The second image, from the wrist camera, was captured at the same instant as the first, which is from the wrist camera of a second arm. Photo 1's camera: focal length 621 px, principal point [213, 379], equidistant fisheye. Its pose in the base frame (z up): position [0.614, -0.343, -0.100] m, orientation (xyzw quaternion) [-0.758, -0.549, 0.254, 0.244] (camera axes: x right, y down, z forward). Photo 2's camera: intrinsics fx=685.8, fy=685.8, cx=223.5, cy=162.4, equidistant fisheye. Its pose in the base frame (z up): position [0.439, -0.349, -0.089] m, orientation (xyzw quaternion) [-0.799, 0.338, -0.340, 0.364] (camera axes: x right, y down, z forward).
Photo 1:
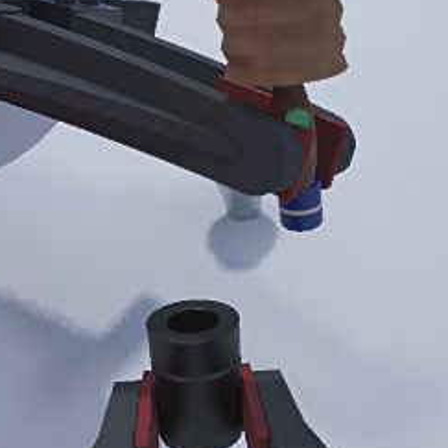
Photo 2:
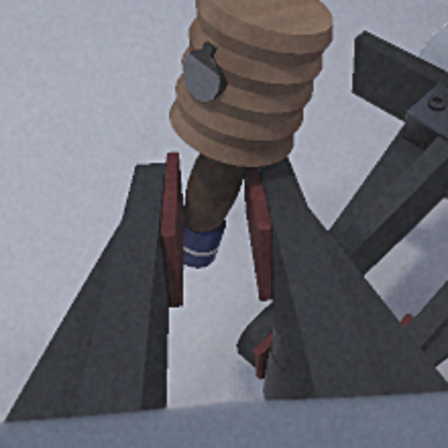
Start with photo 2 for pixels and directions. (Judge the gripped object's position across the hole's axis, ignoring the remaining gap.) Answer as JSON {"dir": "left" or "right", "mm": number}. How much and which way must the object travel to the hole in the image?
{"dir": "right", "mm": 23.8}
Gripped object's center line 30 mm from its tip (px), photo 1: [285, 59]
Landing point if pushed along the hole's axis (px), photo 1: [301, 282]
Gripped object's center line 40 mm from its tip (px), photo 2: [252, 60]
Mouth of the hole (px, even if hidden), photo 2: [316, 326]
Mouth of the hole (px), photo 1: [192, 320]
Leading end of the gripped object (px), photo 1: [301, 221]
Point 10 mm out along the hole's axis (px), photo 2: [325, 291]
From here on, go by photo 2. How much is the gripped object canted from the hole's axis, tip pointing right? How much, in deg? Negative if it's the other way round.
-10
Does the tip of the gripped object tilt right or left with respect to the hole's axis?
Left
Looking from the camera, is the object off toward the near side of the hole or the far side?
Far side
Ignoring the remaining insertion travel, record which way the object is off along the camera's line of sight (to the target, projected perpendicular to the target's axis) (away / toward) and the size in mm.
Away, 3.5 mm
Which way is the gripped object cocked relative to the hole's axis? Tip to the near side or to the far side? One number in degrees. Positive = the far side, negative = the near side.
-3
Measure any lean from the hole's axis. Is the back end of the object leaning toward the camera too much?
No
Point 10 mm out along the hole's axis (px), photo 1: [188, 265]
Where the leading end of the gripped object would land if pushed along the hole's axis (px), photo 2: [193, 295]
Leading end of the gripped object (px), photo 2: [194, 253]
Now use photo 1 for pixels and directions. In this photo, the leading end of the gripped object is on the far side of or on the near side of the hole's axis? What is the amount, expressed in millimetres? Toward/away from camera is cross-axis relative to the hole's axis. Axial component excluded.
Far side, 14.3 mm
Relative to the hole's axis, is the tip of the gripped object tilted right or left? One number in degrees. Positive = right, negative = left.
6
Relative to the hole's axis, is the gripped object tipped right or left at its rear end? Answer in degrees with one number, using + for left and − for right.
6
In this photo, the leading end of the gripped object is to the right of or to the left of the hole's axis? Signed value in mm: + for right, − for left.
19.4
